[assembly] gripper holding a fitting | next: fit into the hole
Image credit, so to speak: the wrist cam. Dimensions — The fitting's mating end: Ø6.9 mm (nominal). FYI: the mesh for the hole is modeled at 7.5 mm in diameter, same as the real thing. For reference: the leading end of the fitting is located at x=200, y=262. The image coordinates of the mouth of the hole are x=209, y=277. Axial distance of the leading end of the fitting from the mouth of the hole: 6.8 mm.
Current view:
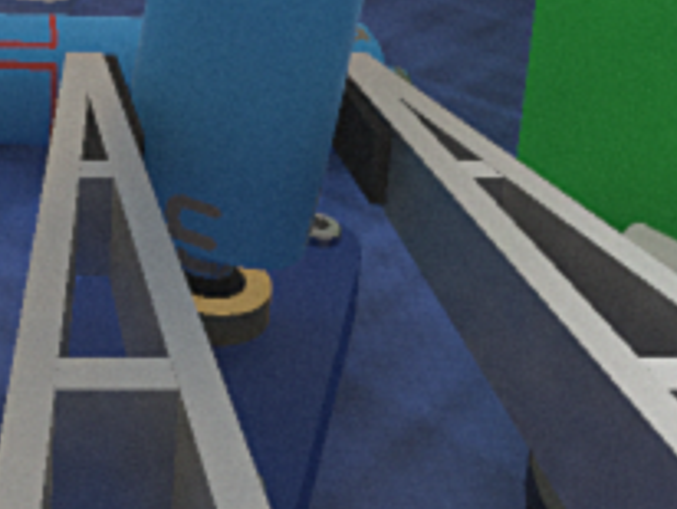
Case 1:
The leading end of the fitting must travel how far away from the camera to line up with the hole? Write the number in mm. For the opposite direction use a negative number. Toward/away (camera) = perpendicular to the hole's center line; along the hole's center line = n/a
8.1
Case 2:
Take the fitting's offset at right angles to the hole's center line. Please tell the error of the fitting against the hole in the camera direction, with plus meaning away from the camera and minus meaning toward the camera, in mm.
-8.1 mm
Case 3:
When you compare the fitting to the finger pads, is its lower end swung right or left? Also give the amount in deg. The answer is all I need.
Left, 7°
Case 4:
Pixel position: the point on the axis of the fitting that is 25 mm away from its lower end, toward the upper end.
x=244, y=43
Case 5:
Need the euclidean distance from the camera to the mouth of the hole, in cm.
14.8 cm
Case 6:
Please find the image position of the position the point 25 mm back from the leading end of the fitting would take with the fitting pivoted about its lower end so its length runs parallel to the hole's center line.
x=214, y=41
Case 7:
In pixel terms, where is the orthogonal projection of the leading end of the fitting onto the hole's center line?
x=212, y=222
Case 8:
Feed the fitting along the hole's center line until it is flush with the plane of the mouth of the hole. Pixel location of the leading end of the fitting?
x=197, y=319
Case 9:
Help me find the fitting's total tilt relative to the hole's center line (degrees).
7°
